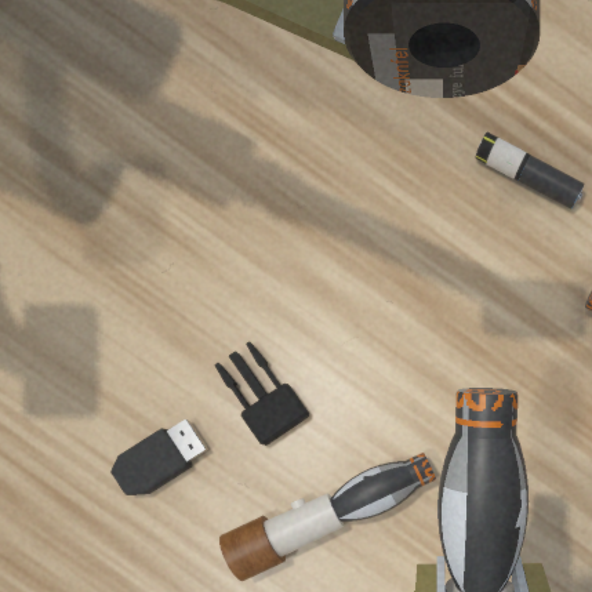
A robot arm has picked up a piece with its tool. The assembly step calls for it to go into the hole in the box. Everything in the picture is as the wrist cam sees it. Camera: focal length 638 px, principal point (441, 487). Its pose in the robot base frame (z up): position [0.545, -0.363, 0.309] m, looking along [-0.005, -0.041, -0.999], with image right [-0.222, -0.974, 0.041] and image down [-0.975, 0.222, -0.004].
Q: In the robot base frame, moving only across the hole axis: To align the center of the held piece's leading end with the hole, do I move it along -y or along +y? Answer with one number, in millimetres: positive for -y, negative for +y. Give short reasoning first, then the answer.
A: Move right ≈ -8.1 mm, along [-0.23, -0.97, 0.08]
Move to the far side ≈ -9.2 mm, along [0.05, -0.09, -0.99]
y: -8.1 × -0.97 + -9.2 × -0.09 = 8.7 mm
Answer: -8.7

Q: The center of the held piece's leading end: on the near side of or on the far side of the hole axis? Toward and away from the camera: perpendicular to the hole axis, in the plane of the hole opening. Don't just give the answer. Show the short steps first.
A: Tip at (487, 391), hole at (444, 46)
Gap along the axis ≈ 57.7 mm
Pushed straight in, it lands at (489, 76)
Its miss has a component of 31.1 px to the far side
Scale that way ≈ 3.38 px/mm
Offset = 31.1 / 3.38 = 9.2 mm
Answer: Far side

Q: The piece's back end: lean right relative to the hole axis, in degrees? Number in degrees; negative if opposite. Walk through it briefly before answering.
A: Tip at (487, 391)
30 mm back along its center line: (481, 539)
If it were straight, that would be at (486, 547)
The difference has a component of 3.6 px left
At about 5.06 px/mm, that's 3.6 / 5.06 = 0.7 mm
Its back end leans asin(0.7 / 30) = 1° that way, so its tip points right
Answer: -1

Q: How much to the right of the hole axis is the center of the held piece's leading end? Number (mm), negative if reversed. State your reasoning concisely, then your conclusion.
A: Tip at (487, 391), hole at (444, 46)
Gap along the axis ≈ 57.7 mm
Pushed straight in, it lands at (489, 76)
Its miss has a component of 45.6 px right
Scale that way ≈ 5.63 px/mm
Offset = 45.6 / 5.63 = 8.1 mm
Answer: +8.1

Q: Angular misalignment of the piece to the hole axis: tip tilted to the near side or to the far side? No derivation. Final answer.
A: Near side

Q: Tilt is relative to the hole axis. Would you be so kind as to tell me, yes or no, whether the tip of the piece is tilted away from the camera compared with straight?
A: No

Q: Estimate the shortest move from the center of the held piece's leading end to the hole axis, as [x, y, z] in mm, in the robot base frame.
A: [1.4, 8.7, 8.5]

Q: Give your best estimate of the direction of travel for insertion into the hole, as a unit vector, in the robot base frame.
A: [0.97, -0.22, 0.07]

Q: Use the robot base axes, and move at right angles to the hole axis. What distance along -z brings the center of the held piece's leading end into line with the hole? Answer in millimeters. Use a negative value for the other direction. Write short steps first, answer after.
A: Move right ≈ -8.1 mm, along [-0.23, -0.97, 0.08]
Move to the far side ≈ -9.2 mm, along [0.05, -0.09, -0.99]
z: -8.1 × 0.08 + -9.2 × -0.99 = 8.5 mm
Answer: -8.5
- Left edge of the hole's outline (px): (408, 47)
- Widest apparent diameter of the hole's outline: 71 px
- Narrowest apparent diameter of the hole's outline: 45 px
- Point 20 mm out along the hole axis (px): (443, 166)
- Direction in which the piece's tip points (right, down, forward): [0.02, -0.97, -0.26]
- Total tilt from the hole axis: 11°
